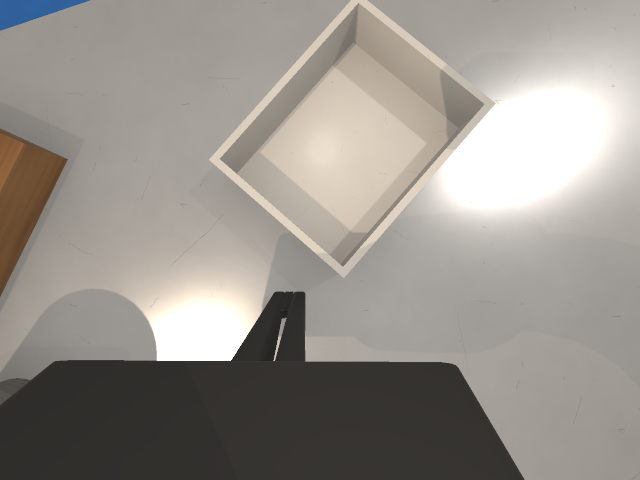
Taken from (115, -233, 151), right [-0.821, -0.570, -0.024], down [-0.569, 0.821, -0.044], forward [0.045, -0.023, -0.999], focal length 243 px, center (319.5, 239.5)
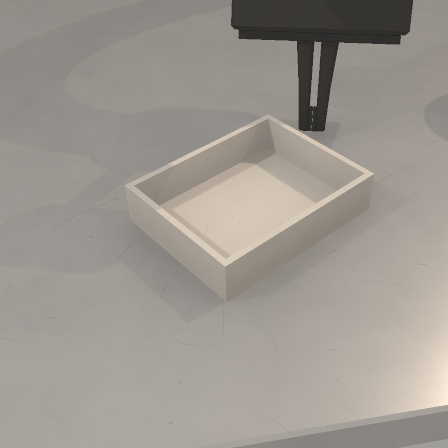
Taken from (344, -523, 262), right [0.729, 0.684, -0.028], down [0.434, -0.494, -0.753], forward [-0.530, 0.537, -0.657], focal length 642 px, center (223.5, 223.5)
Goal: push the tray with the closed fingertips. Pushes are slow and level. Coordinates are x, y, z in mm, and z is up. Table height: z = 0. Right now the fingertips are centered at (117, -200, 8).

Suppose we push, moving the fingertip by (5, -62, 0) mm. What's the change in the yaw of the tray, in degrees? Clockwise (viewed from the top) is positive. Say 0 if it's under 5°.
-11

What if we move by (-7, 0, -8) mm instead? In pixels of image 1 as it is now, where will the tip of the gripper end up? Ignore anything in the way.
(301, 299)

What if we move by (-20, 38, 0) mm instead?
(280, 369)

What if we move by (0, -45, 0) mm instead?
(333, 231)

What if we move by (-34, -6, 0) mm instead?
(344, 320)
